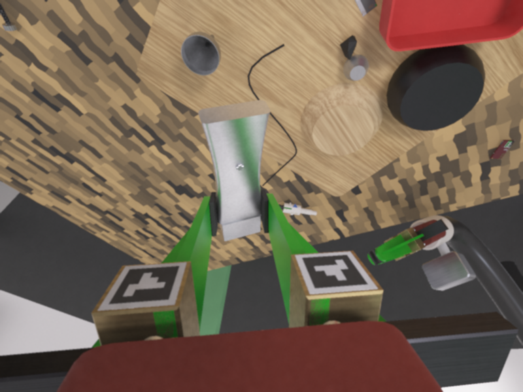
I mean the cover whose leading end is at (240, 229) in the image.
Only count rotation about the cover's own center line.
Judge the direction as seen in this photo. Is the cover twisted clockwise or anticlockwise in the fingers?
Anticlockwise
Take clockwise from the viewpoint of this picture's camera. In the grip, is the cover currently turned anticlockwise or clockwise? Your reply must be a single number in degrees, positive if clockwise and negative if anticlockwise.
-13
